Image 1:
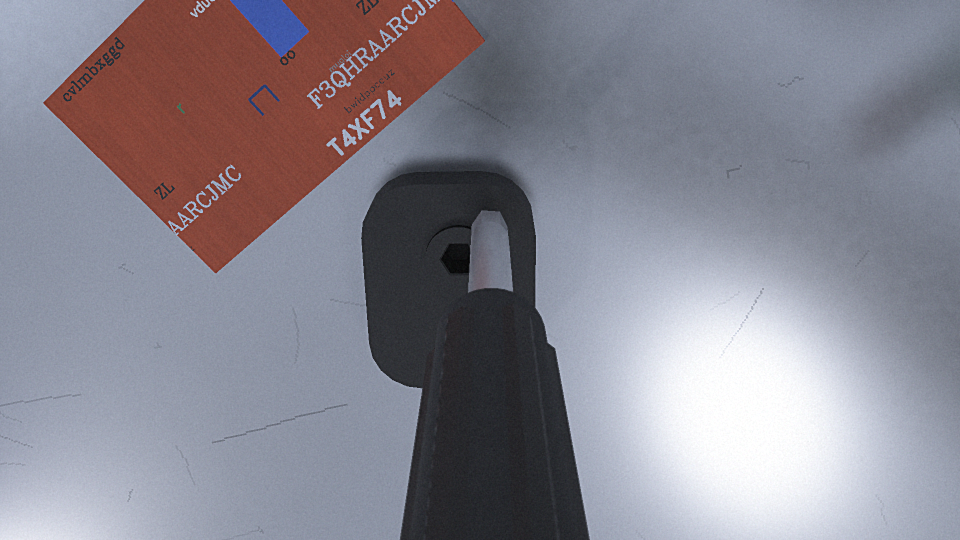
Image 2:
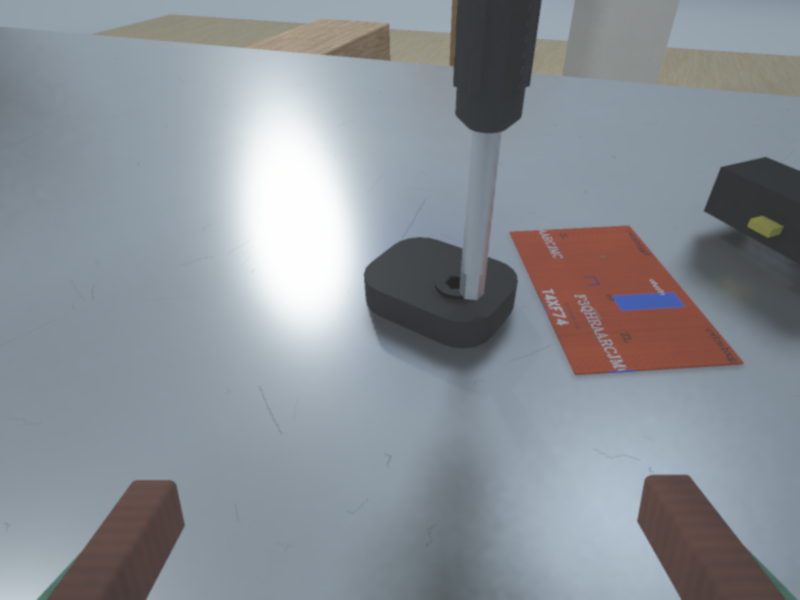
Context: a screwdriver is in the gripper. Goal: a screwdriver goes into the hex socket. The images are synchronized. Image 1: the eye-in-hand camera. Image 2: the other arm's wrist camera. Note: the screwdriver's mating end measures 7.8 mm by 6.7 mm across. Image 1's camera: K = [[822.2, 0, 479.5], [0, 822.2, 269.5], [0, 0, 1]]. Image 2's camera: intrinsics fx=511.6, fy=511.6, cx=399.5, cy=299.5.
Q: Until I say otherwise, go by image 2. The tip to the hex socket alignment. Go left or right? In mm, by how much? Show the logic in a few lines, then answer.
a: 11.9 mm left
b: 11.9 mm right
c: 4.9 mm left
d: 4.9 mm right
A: Tip at [471, 294], hex socket at [457, 282]
Gap along the axis ≈ 3.4 mm
Pushed straight in, it lands at [470, 302]
Its miss has a component of 14.8 px right
Scale that way ≈ 3.0 px/mm
Offset = 14.8 / 3.0 = 4.9 mm
Answer: c

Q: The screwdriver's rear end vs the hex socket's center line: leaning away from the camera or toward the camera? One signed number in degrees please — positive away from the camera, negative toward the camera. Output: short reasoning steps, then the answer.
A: Tip at [471, 294]
50 mm back along its center line: [485, 144]
If it were straight, that would be at [484, 143]
The difference has a component of 0.8 px toward the camera
At about 1.45 px/mm, that's 0.8 / 1.45 = 0.6 mm
Its rear end leans asin(0.6 / 50) = 1° that way, so its tip points away from the camera
Answer: -1

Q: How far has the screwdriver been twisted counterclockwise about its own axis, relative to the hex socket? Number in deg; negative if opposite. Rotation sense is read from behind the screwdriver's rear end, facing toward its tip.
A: -5

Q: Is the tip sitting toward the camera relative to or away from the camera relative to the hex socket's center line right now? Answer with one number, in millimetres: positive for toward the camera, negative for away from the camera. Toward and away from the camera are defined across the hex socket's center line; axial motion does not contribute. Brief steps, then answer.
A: Image 2: tip at [471, 294], hex socket at [457, 282]
Image 1: tip at [489, 225], hex socket at [458, 259]
Let g be the gap along the axis, d the offset away from image 2's camera, and s the offset to the right in image 2
s ≈ 4.9 mm
In image 2 it looks -3.5 mm out along the axis: 0.81 g + 0.59 d - 0.01 s = -3.5
In image 1 it looks 5.8 mm across the axis (right is positive): -0.83 d - 0.56 s = 5.8
Solving: g = 3.2 mm, d = -10.3 mm
Answer: 10.3
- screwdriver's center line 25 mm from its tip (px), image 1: [490, 264]
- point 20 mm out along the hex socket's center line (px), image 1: [455, 293]
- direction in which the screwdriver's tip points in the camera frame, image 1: [0.01, -0.35, 0.94]
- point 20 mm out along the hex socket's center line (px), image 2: [460, 232]
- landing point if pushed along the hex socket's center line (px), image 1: [489, 220]

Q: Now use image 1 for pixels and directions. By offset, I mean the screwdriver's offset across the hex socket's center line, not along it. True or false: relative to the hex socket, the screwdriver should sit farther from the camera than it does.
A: True

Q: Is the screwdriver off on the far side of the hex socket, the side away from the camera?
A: No

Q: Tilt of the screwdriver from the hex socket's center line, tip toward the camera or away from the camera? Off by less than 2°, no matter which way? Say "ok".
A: ok
